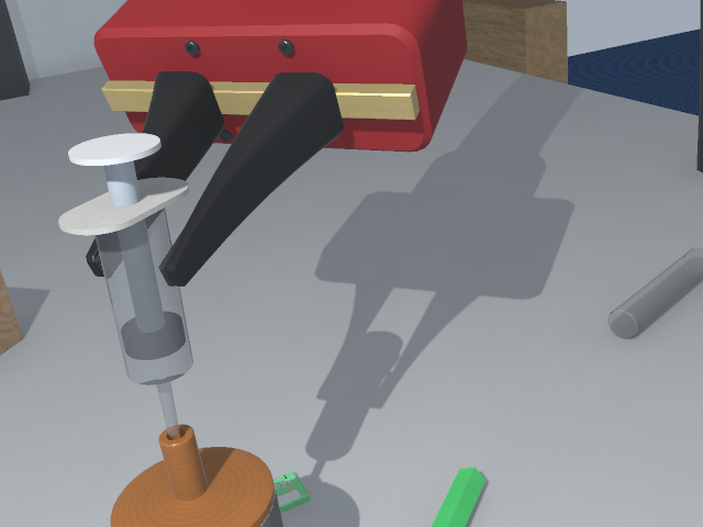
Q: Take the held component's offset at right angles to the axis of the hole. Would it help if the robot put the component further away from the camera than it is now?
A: Yes
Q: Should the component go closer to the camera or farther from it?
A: Farther
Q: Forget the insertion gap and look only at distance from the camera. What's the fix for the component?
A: Move it away from the camera.
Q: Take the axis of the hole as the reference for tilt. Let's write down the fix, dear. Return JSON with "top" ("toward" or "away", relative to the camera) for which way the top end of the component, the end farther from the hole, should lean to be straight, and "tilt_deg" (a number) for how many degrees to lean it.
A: {"top": "away", "tilt_deg": 2.2}
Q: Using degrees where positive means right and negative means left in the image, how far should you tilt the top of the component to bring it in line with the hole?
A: -2.6°
